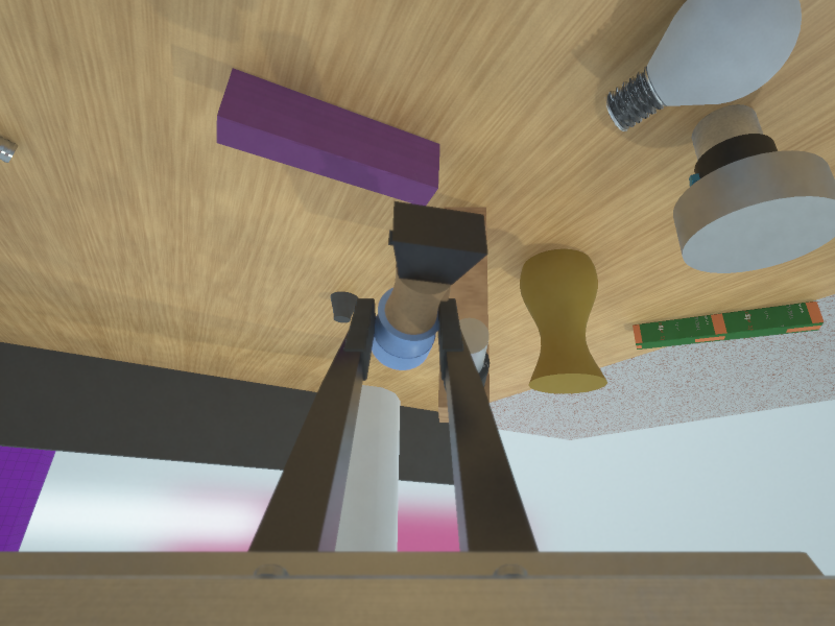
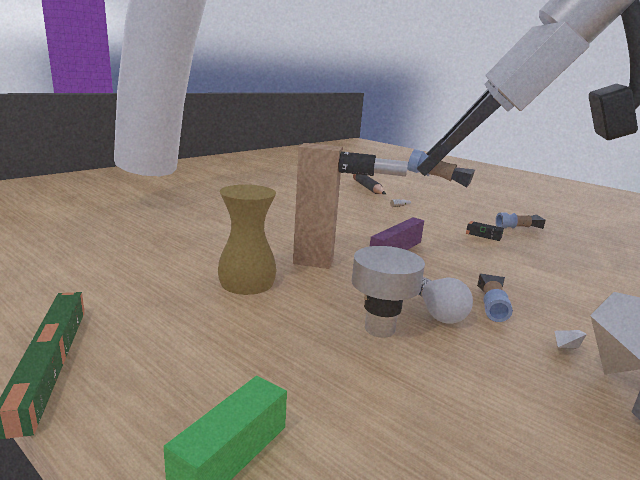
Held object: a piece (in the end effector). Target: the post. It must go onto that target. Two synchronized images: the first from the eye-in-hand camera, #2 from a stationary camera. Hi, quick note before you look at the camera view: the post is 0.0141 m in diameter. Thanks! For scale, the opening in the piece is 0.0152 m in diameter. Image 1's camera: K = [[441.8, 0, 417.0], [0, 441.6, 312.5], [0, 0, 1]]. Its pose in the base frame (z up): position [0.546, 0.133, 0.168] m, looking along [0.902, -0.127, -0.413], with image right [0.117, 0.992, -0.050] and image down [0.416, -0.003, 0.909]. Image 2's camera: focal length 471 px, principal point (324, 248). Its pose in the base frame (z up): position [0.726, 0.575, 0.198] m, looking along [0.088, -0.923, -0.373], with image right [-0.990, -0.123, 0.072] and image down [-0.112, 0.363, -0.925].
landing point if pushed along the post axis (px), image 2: (408, 159)
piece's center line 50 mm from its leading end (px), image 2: (460, 175)
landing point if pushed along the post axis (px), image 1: (401, 346)

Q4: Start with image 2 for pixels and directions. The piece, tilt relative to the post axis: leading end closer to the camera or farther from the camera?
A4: farther

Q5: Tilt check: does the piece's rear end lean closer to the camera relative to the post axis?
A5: yes

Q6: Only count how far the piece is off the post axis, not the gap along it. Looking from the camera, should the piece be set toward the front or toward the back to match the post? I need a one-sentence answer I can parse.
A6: It should be set toward the front.
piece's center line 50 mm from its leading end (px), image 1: (431, 253)
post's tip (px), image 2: (406, 169)
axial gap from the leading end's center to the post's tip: 0.3 cm
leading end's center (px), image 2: (411, 159)

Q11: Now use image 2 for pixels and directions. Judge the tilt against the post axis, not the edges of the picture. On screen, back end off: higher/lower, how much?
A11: Lower, 11°

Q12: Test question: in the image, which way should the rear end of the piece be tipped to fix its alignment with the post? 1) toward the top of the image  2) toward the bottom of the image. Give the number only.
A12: 1
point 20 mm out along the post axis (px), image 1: (472, 312)

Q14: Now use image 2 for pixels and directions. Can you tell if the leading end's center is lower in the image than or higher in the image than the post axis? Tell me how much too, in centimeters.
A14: higher, 0.9 cm
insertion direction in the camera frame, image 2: [-0.98, -0.13, 0.14]
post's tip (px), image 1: (469, 335)
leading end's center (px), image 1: (400, 342)

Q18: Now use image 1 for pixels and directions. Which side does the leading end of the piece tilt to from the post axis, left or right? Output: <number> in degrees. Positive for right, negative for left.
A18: -15
